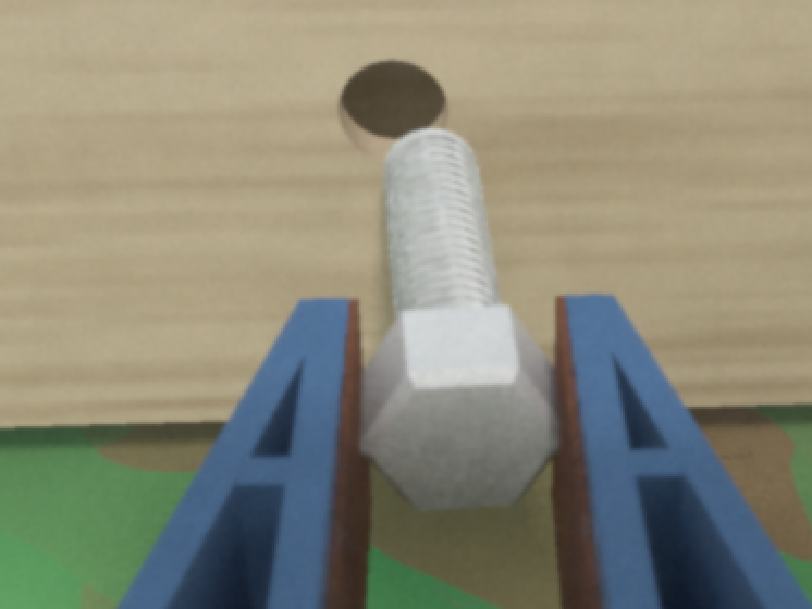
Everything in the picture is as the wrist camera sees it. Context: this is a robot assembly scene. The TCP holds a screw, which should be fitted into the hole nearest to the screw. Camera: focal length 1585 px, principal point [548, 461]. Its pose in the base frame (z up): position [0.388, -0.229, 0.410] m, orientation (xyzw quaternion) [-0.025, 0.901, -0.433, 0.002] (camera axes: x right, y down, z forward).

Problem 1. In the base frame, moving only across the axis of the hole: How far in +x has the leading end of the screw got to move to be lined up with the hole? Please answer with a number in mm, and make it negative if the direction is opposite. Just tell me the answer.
3.0
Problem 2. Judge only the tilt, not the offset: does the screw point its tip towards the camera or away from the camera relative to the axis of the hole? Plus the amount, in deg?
Towards, 3°
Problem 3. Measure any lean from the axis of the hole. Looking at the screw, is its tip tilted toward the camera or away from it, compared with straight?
toward
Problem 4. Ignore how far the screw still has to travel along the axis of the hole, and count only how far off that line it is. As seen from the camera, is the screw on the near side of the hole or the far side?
far
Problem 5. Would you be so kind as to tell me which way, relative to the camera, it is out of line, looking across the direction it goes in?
Away from the camera
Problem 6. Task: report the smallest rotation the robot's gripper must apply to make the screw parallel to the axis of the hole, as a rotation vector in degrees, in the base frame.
[3, 0, -3]
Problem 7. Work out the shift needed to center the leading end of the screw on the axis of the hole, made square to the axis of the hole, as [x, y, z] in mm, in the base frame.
[3.0, 0.4, 1.7]
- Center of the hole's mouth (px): [393, 111]
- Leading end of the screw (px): [430, 168]
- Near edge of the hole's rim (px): [392, 60]
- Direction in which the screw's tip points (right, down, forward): [-0.12, -0.67, 0.73]
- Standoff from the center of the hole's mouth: 7.1 mm
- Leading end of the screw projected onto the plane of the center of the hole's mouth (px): [429, 129]
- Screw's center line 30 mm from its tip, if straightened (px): [436, 378]
